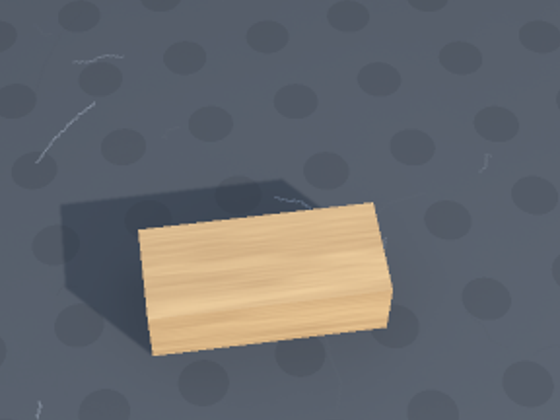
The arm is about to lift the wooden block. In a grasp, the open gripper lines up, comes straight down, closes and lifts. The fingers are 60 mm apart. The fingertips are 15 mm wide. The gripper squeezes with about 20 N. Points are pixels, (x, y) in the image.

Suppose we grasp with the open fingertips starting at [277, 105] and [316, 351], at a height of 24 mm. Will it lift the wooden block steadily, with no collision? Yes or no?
No
